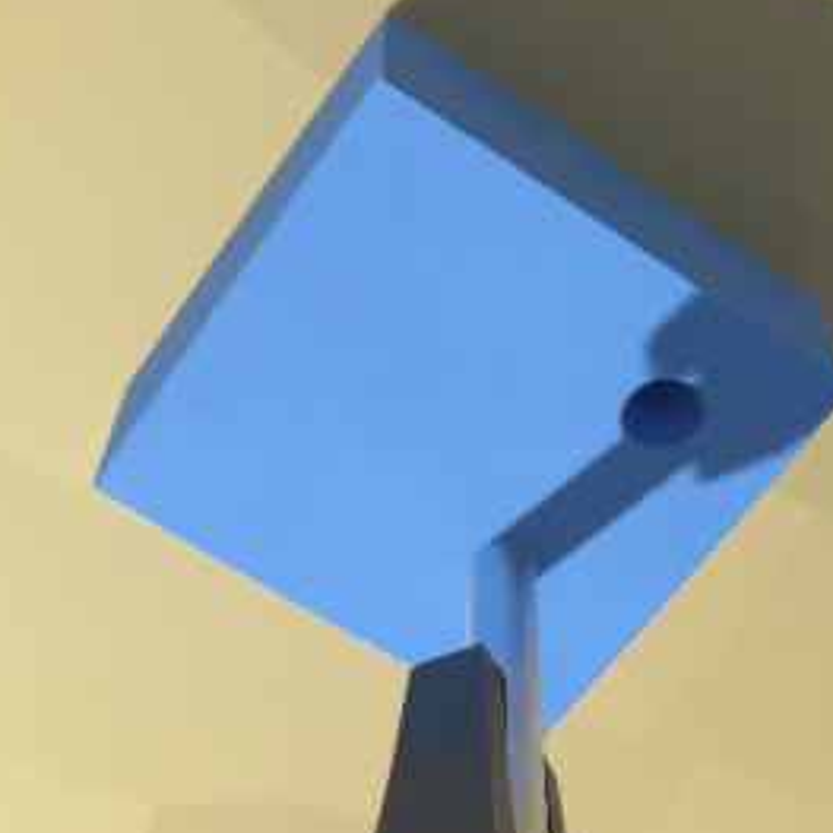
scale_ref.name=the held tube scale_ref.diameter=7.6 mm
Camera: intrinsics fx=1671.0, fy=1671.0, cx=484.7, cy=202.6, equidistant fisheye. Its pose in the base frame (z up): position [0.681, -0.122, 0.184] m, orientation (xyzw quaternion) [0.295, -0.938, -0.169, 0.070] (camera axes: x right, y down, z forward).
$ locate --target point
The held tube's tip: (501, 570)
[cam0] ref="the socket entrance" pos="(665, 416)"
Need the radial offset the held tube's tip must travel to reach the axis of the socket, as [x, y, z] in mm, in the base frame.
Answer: [-3.2, -26.1, 0.0]
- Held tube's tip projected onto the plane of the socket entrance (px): (501, 569)
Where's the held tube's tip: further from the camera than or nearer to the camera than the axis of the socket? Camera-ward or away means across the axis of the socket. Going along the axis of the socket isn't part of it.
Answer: Further
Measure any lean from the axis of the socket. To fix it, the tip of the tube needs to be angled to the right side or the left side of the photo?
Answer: It needs to be angled to the left side.
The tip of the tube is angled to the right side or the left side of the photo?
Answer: It is angled to the right side.
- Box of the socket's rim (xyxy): [625, 380, 704, 451]
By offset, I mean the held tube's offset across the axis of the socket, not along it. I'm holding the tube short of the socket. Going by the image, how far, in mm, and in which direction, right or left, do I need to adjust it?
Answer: 21 mm, right
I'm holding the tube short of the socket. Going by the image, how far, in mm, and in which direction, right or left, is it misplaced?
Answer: 21 mm, left
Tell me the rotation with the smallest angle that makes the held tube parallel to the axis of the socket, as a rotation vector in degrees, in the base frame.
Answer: [2, -1, 0]
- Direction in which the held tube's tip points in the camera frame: [0.00, -0.37, 0.93]
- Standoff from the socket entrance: 0 mm
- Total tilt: 2°
